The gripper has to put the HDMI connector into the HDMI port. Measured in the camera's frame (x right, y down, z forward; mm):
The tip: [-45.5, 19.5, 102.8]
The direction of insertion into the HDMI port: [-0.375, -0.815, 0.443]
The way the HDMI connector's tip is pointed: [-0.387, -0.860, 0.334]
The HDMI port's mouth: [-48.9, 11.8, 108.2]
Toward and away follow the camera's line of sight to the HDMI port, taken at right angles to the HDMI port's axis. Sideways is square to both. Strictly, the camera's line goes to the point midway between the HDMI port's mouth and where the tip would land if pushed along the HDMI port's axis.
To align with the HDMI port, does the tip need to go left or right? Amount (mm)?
1 mm right
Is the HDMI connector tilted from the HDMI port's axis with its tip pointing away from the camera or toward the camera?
Toward
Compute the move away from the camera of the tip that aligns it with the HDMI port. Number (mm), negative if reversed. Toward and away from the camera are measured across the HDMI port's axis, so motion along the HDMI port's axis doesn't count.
1
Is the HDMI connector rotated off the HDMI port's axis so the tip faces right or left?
Left
